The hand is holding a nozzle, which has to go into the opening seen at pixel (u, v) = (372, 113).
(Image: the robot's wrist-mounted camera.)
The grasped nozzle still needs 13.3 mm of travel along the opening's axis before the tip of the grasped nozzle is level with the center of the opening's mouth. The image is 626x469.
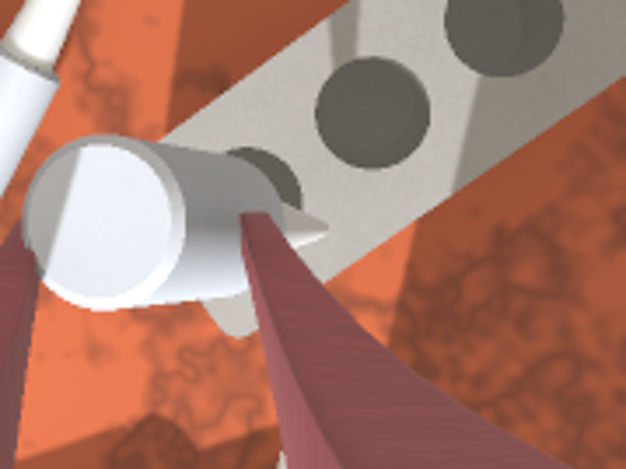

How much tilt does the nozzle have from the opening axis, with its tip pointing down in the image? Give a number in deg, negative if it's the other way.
6
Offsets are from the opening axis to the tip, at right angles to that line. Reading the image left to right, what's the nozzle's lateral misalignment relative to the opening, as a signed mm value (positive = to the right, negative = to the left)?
-6.8 mm
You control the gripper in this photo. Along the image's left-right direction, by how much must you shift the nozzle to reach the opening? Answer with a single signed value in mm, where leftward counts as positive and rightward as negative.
-6.8 mm
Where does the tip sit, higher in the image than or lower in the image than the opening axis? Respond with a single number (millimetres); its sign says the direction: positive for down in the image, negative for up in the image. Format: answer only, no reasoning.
15.4
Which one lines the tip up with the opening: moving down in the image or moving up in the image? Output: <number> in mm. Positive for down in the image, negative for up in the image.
-15.4
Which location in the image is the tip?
(321, 228)
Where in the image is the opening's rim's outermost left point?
(315, 112)
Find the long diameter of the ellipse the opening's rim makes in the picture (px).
116 px
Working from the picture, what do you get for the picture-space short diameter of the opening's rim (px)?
112 px
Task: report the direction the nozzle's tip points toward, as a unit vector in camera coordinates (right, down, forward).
[0.40, 0.02, 0.92]
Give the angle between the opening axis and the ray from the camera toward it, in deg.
2 deg
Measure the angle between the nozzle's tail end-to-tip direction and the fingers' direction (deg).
26 deg
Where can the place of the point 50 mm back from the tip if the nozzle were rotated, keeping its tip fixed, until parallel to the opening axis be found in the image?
(317, 278)
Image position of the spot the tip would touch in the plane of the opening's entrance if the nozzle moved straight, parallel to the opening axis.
(322, 219)
